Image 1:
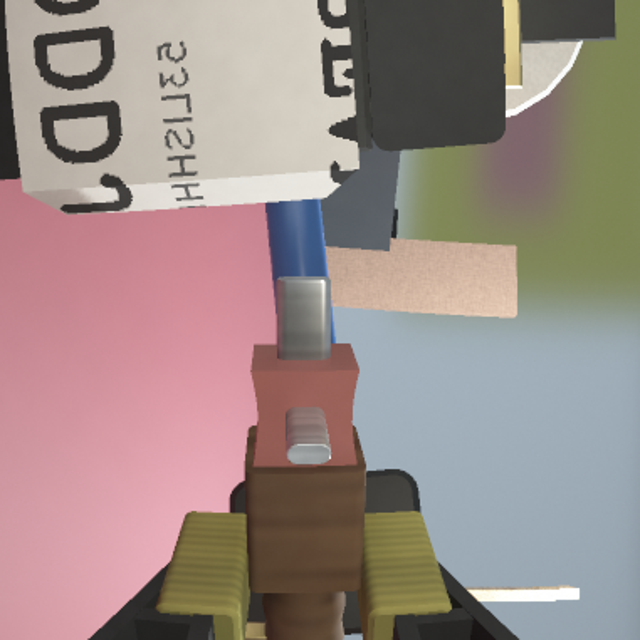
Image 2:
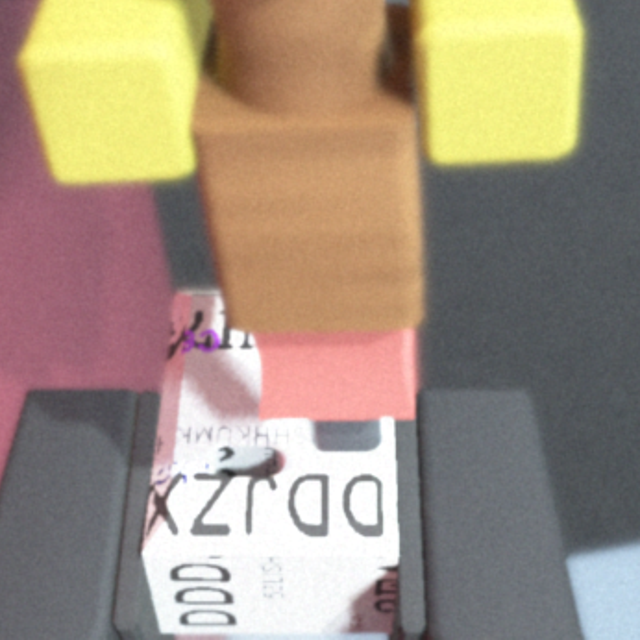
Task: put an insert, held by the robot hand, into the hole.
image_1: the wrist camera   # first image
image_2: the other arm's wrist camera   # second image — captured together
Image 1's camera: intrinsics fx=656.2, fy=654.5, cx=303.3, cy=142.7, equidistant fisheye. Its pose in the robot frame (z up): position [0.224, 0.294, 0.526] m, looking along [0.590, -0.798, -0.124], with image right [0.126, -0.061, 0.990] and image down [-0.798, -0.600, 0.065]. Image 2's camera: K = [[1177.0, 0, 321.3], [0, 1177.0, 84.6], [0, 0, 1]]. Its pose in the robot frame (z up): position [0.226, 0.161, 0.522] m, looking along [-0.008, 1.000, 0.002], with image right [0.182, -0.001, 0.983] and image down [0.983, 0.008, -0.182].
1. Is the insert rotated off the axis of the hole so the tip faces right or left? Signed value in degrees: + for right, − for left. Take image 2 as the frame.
4

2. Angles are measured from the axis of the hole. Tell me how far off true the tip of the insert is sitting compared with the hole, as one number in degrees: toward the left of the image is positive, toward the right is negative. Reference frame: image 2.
-4°

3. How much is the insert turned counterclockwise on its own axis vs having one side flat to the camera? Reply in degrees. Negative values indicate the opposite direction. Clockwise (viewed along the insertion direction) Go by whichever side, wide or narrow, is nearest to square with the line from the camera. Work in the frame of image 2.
-7

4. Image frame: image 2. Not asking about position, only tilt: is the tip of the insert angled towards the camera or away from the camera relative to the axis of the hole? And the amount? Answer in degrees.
7 degrees towards

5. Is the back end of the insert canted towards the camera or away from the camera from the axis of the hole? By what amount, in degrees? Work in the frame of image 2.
7 degrees away

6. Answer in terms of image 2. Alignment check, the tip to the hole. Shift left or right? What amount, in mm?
7.2 mm left

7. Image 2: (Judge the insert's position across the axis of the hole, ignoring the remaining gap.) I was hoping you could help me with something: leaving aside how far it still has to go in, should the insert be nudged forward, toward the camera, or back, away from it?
back

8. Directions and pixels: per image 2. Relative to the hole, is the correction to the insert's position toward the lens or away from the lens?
Away from the lens

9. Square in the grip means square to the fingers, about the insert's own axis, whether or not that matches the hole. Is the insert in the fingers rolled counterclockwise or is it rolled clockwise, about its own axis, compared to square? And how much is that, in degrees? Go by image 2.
2 degrees clockwise
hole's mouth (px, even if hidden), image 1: [198, 168]
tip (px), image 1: [303, 278]
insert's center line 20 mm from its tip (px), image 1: [303, 474]
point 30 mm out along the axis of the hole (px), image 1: [238, 482]
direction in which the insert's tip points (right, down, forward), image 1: [0.00, -1.00, 0.00]
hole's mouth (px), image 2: [246, 459]
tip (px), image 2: [346, 441]
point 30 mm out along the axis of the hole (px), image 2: [221, 200]
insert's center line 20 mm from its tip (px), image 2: [322, 222]
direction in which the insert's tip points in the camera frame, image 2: [0.08, 0.80, 0.59]
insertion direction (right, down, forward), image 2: [0.01, 0.73, 0.68]
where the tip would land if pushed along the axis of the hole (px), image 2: [345, 522]
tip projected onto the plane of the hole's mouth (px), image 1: [293, 153]

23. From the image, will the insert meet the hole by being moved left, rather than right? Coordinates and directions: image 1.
Yes

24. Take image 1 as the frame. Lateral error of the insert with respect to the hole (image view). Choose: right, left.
Right
